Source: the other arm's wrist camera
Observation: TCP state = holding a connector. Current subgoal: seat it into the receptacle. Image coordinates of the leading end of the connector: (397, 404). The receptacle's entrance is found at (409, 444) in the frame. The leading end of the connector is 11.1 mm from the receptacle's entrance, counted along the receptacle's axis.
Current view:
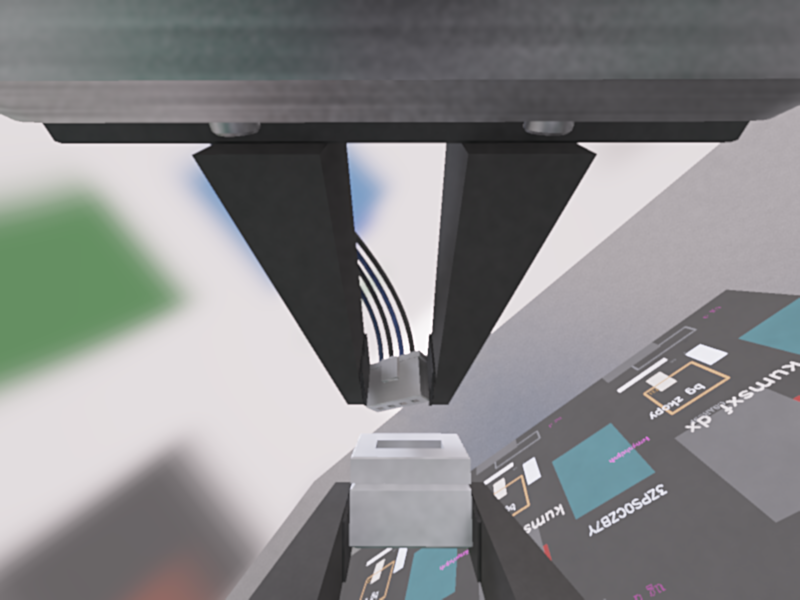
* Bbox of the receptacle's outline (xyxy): [375, 439, 444, 448]
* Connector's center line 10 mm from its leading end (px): (397, 374)
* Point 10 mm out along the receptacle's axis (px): (409, 409)
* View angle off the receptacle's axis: 70 degrees
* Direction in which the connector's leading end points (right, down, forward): [0.02, 0.80, -0.60]
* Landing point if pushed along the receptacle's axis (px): (397, 442)
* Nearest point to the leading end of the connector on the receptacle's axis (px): (409, 406)
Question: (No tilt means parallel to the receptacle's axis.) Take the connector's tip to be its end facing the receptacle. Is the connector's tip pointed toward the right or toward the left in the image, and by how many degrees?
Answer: Toward the right, 2°
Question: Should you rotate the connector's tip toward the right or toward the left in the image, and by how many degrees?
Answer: Toward the left, 2°
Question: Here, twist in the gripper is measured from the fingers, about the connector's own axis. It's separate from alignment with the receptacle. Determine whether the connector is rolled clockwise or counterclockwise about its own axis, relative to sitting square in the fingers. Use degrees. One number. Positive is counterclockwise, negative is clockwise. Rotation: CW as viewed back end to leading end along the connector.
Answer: -31
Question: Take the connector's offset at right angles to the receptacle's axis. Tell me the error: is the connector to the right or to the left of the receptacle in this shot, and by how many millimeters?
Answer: To the left, 4 millimeters
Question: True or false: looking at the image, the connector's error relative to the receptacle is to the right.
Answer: False
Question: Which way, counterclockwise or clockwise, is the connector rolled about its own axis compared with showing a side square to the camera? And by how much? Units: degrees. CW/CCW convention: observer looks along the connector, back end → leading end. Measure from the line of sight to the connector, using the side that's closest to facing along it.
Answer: Clockwise, 31 degrees
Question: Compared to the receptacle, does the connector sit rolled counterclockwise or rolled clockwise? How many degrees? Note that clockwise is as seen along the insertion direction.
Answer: Clockwise, 31 degrees
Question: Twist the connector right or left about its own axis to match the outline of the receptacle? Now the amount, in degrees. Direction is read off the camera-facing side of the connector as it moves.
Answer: Right, 31 degrees
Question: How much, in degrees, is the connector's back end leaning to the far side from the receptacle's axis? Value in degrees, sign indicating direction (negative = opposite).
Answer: 31
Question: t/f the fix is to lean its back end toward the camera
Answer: true
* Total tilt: 31 degrees
